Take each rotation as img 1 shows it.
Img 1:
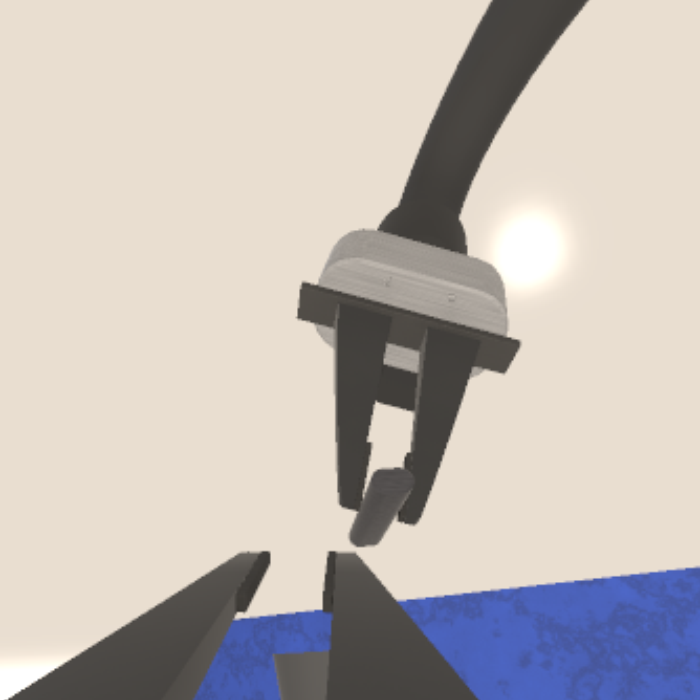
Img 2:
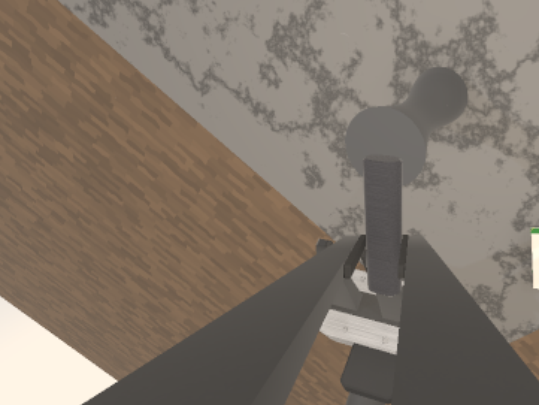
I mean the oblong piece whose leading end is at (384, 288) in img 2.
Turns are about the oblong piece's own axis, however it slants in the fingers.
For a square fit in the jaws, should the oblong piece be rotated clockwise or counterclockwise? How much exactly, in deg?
clockwise, 19 degrees
